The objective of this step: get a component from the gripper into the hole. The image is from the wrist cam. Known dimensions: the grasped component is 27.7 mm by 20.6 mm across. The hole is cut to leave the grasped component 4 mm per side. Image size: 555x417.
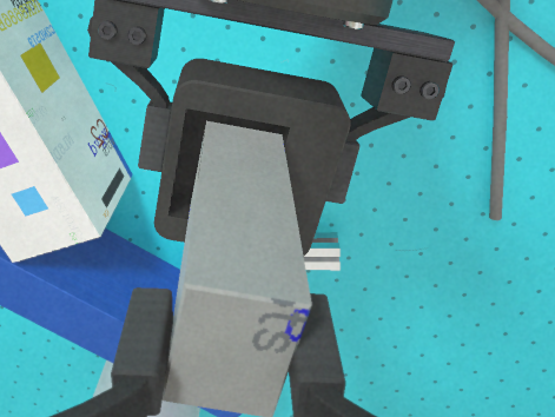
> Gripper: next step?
It's lined up and straight, so push it straight in.

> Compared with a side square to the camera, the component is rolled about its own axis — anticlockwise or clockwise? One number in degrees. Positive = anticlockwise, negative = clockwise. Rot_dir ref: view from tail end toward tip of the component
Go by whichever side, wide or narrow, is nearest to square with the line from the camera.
-10

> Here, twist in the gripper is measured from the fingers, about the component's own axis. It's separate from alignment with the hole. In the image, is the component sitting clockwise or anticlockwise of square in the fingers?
clockwise

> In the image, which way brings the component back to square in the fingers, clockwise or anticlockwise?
anticlockwise

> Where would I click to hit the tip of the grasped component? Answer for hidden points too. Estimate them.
(234, 170)

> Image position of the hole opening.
(226, 173)

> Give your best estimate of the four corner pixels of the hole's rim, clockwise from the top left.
(186, 108), (290, 127), (261, 232), (167, 215)

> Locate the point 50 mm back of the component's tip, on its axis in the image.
(232, 300)

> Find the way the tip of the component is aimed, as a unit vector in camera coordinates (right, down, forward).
[0.04, -0.43, 0.90]

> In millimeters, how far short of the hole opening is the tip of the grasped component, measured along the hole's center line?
2 mm

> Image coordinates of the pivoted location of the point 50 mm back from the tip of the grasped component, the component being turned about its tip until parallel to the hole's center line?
(232, 302)

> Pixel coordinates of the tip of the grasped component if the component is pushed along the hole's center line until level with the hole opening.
(234, 168)

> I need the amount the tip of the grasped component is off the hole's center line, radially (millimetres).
3 mm
